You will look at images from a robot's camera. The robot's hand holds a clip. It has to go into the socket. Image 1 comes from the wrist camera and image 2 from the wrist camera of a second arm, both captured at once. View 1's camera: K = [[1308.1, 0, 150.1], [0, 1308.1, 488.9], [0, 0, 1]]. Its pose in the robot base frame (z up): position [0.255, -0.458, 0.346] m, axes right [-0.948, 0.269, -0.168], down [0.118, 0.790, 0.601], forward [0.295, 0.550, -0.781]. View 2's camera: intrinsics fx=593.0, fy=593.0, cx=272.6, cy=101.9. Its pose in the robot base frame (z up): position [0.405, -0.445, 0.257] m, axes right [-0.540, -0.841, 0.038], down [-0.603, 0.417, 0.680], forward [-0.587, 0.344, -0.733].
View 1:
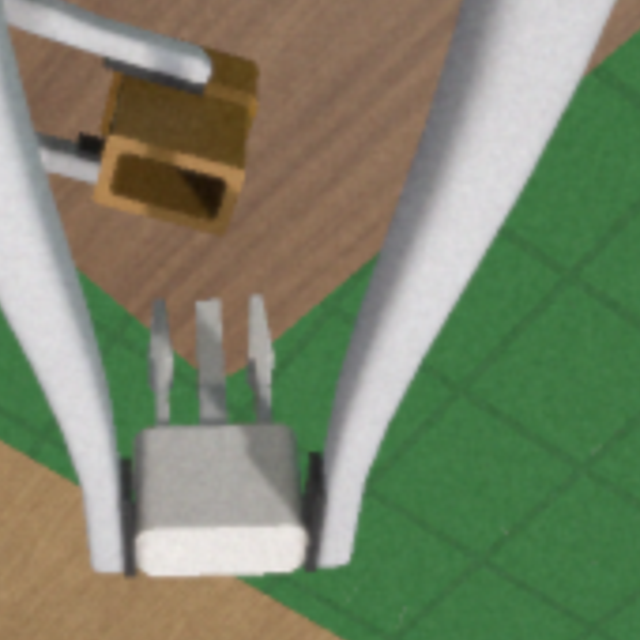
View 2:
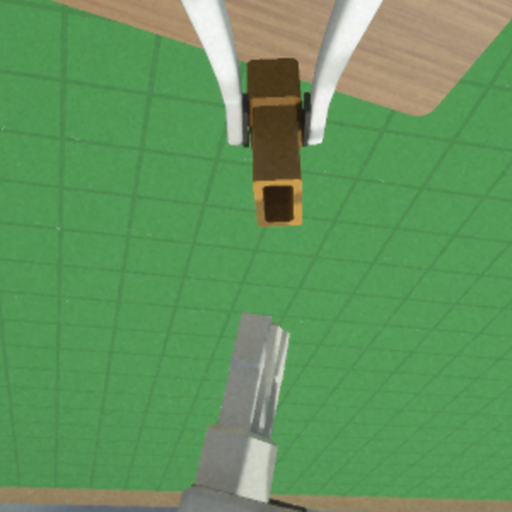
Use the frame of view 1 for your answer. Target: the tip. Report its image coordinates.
(207, 314)
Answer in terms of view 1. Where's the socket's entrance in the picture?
(168, 186)
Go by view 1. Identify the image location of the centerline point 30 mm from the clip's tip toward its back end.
(217, 497)
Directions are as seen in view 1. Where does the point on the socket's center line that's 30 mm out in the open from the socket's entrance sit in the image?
(152, 292)
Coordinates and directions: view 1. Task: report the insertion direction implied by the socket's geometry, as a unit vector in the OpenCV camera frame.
[0.08, -0.64, 0.77]
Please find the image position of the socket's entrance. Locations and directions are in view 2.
(278, 204)
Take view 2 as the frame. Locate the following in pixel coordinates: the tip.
(266, 323)
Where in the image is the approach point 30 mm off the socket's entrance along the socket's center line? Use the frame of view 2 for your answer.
(283, 328)
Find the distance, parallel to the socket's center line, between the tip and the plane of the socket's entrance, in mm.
25.7 mm
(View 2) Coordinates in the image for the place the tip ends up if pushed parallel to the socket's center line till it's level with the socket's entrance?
(264, 222)
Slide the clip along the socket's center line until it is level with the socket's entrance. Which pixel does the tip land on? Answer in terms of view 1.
(214, 223)
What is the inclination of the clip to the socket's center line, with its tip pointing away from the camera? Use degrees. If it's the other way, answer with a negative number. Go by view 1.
-15
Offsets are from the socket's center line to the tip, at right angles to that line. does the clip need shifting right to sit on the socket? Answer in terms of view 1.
no
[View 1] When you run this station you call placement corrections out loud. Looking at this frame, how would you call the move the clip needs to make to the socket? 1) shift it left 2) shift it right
1
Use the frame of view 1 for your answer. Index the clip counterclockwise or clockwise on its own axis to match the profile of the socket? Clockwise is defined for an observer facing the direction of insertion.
clockwise
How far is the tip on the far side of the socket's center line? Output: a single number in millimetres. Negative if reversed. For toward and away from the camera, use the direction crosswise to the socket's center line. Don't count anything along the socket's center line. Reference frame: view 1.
5.2
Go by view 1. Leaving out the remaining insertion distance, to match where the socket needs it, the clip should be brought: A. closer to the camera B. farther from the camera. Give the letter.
A
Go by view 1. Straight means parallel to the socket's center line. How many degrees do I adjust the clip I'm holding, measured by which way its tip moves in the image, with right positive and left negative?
6°
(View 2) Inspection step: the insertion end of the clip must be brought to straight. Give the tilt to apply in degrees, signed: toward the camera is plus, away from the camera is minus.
-9°
